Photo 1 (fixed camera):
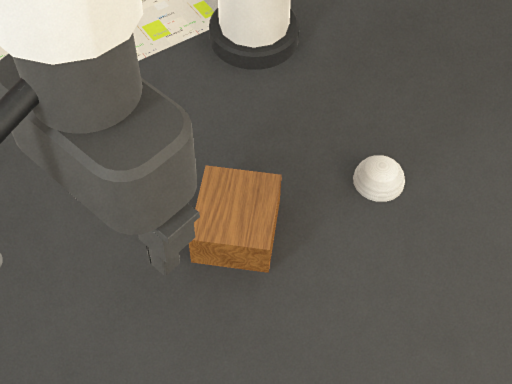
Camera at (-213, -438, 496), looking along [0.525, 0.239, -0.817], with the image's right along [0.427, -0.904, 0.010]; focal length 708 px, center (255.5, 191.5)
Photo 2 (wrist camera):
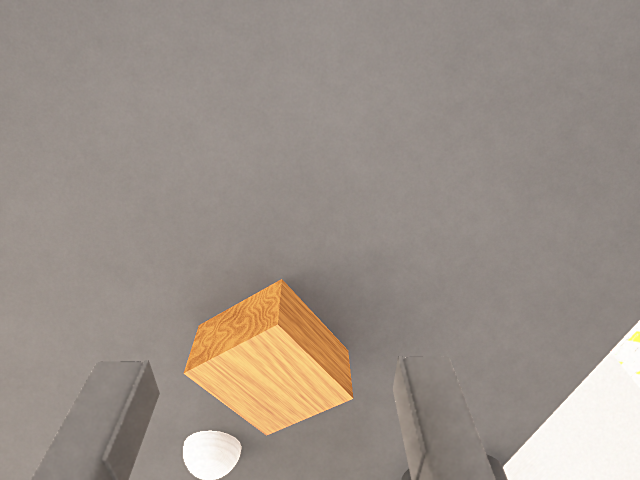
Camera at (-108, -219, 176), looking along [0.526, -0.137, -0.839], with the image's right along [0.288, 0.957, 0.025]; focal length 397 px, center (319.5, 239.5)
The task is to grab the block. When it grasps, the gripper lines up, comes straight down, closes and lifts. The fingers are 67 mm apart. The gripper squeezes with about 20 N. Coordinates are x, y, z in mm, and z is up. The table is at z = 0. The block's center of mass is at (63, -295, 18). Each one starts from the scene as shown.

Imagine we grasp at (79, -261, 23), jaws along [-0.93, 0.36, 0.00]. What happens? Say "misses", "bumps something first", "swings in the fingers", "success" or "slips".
slips

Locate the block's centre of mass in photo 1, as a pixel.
(236, 218)

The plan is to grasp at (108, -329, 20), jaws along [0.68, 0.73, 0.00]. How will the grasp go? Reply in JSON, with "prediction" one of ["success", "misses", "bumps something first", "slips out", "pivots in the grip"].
{"prediction": "misses"}
